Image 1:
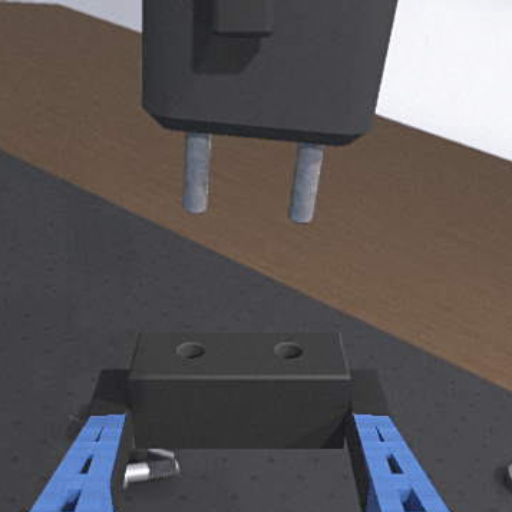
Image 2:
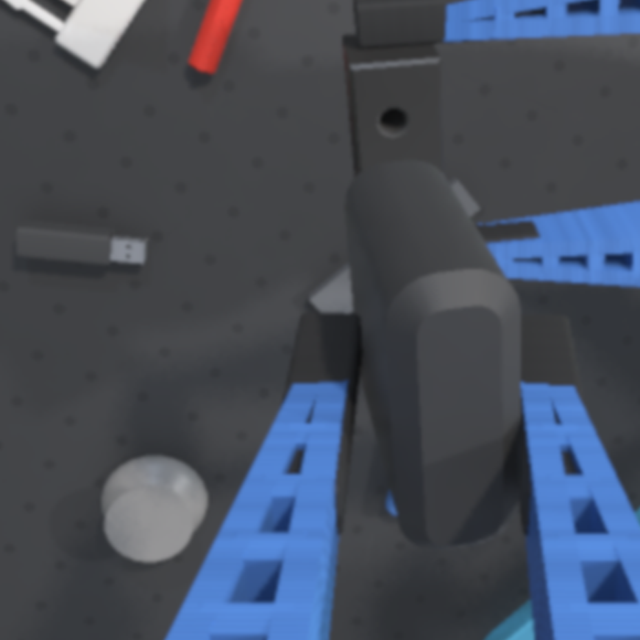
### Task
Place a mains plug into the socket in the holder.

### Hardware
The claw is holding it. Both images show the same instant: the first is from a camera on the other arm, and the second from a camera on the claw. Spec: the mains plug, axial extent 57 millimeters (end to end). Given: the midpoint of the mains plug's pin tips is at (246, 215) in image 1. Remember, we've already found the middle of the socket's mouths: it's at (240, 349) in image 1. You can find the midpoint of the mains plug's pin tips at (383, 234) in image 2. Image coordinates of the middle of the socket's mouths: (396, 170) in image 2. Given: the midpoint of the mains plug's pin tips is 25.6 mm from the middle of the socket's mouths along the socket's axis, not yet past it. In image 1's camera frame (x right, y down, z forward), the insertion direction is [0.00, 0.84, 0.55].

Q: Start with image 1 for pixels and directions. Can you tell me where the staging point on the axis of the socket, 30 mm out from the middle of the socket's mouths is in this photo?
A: (240, 202)
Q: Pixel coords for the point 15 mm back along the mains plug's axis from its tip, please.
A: (255, 132)
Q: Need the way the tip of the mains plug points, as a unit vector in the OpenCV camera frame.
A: [-0.09, 0.81, 0.58]
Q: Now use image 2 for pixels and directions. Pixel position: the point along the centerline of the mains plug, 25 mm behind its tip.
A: (411, 305)
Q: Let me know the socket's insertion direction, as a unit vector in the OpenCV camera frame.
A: [-0.18, -0.52, 0.84]
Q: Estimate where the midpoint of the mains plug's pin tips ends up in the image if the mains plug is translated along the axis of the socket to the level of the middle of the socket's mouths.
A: (367, 167)
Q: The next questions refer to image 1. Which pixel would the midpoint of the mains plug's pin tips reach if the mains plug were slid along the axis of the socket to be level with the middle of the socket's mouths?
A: (246, 335)
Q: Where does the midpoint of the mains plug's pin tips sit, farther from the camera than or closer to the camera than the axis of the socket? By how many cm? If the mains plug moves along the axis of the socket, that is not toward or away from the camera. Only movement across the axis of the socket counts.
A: 0.5 cm farther
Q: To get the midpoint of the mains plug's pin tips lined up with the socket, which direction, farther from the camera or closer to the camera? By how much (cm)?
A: 0.5 cm closer
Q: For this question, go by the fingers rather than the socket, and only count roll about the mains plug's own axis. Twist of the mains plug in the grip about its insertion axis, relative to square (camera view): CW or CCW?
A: CCW
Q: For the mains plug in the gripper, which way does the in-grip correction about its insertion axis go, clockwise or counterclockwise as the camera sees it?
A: clockwise
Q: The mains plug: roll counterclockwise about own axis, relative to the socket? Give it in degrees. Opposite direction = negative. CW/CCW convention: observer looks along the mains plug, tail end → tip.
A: -1
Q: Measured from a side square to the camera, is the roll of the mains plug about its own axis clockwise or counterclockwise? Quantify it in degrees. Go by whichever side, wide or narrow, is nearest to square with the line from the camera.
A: 2° counterclockwise
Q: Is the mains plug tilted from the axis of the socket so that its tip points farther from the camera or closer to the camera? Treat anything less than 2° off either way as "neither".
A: farther
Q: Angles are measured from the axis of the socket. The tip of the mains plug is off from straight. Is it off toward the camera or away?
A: away
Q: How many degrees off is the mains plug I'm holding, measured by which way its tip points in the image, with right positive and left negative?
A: -5°
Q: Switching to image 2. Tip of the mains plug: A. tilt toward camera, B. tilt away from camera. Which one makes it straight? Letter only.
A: A
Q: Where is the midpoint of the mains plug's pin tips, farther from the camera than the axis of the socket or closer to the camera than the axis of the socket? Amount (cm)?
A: 0.2 cm closer
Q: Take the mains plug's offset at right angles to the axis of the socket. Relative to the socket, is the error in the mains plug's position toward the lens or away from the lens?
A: Toward the lens
